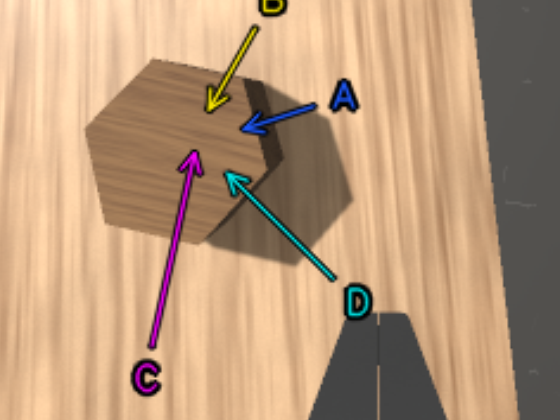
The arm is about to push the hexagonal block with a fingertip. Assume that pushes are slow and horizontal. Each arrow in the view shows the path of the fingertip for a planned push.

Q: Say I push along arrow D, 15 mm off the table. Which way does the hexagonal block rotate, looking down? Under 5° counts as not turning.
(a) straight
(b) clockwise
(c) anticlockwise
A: a
